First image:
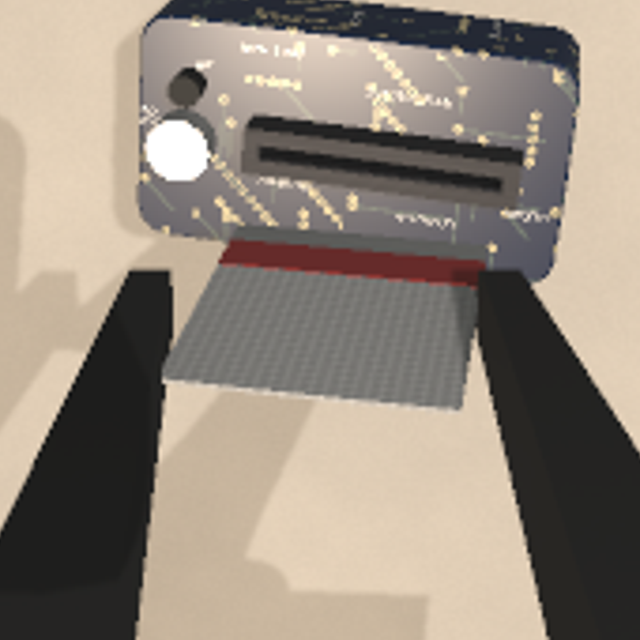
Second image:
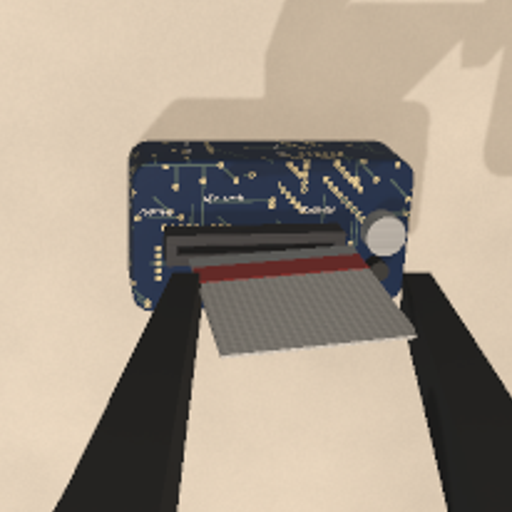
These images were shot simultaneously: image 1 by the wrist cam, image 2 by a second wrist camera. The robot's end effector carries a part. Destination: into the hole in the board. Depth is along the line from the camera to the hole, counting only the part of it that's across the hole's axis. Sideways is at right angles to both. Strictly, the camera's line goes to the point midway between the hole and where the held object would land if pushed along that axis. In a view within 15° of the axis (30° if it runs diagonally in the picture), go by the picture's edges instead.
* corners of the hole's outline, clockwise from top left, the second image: (178, 247), (333, 243), (333, 250), (178, 254)
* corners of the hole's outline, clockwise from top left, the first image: (260, 148), (501, 180), (499, 191), (259, 158)
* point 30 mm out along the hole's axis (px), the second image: (294, 321)
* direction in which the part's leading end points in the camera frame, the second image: [-0.20, -0.38, 0.90]
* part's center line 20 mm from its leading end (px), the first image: (332, 323)
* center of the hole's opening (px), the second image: (257, 249)
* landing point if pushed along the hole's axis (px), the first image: (375, 197)

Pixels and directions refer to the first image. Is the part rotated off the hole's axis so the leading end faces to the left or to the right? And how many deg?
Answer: 0.0°

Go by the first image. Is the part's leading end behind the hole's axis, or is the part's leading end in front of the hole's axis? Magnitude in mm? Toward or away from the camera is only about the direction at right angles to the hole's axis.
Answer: behind, 3.6 mm

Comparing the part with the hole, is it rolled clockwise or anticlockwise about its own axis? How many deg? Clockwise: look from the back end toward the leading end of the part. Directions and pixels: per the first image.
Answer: anticlockwise, 3.4°

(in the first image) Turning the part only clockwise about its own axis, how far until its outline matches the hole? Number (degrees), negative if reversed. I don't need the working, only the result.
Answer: 3.4
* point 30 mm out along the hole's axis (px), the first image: (338, 285)
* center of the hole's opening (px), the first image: (379, 169)
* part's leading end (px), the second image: (271, 253)
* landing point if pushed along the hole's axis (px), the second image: (259, 230)
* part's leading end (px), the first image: (361, 237)
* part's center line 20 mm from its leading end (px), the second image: (299, 303)

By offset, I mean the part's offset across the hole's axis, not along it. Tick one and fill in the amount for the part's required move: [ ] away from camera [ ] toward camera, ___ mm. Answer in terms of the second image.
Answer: Away from camera, 3.2 mm

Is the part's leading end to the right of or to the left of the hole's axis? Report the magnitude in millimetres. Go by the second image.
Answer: right, 1.9 mm

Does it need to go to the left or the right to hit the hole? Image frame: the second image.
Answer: left
